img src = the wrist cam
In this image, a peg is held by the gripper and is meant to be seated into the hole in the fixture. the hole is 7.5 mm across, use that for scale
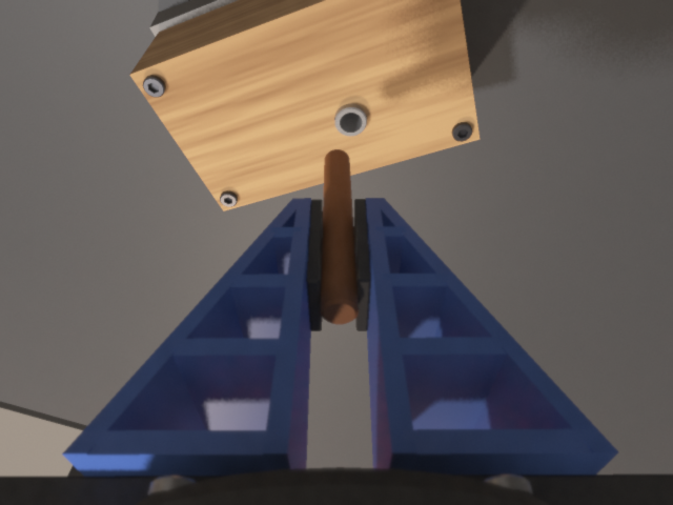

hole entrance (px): (350, 122)
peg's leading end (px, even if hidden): (337, 159)
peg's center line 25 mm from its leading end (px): (337, 210)
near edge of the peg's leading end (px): (336, 150)
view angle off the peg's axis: 29°
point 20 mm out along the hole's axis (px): (352, 157)

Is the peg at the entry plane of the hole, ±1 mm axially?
no
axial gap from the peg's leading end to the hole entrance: 26.4 mm
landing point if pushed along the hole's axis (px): (336, 112)

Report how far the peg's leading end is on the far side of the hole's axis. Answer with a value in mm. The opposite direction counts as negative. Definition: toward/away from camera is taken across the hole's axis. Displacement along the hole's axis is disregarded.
-3.9

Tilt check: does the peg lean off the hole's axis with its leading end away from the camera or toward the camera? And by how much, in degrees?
away, 5°

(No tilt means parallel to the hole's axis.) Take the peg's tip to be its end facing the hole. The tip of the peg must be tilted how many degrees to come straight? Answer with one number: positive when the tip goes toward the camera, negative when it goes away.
+5°
